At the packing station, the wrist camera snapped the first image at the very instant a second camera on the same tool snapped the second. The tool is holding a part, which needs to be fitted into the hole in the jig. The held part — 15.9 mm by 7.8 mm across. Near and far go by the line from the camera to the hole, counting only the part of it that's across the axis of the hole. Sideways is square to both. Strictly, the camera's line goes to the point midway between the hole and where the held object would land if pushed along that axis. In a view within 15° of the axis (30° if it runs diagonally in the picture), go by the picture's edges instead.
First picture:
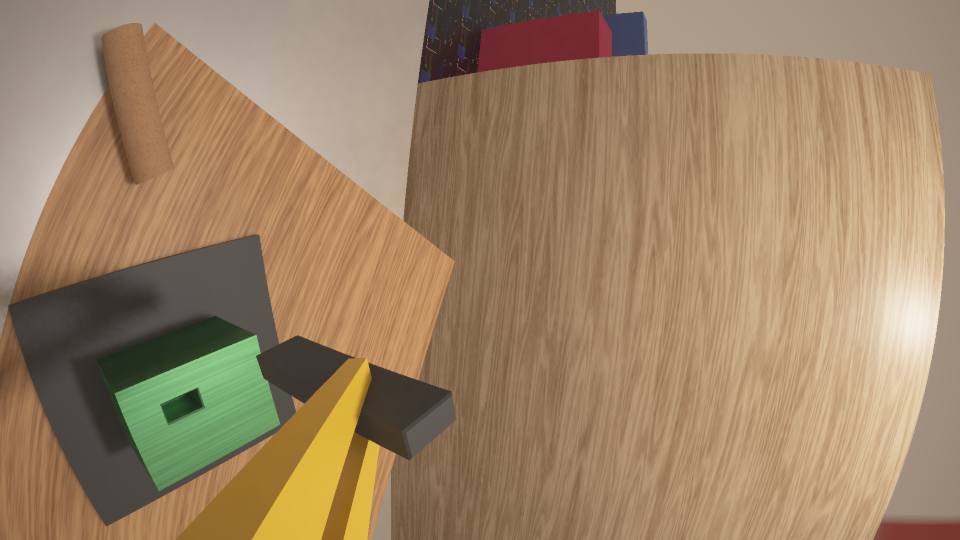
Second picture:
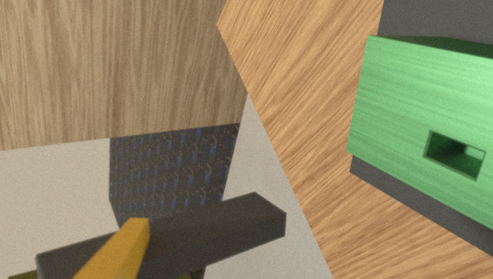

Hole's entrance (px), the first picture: [183, 406]
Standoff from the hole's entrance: 44.2 mm

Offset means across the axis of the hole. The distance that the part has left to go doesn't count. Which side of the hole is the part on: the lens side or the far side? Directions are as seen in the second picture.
the far side

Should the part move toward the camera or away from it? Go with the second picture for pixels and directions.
toward
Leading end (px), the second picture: [270, 212]
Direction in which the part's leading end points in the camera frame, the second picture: [0.82, -0.15, 0.55]
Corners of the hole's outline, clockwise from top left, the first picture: [162, 405], [197, 389], [203, 407], [169, 423]
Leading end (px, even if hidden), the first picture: [279, 355]

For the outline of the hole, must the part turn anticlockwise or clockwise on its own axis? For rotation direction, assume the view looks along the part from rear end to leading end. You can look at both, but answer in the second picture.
Clockwise
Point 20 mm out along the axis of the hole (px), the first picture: [202, 426]

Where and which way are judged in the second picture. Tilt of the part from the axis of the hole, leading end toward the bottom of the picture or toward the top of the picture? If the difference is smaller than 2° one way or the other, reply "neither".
Up
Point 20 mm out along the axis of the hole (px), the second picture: [408, 165]
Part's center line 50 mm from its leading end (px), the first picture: [388, 407]
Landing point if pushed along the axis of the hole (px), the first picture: [221, 327]
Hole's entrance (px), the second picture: [451, 154]
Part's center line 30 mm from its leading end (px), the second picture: [181, 242]

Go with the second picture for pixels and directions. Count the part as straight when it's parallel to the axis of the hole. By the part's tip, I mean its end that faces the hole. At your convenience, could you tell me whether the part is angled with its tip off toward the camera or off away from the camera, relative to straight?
Away

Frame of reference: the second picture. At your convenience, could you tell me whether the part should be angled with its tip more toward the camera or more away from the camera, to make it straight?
Toward
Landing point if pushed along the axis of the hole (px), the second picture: [369, 186]

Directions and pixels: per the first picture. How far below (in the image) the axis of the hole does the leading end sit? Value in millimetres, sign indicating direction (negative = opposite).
-34.5

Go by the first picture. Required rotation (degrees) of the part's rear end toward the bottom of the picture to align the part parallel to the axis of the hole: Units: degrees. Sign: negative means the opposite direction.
-2

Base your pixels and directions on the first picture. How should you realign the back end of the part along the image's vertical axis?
Tilt it up
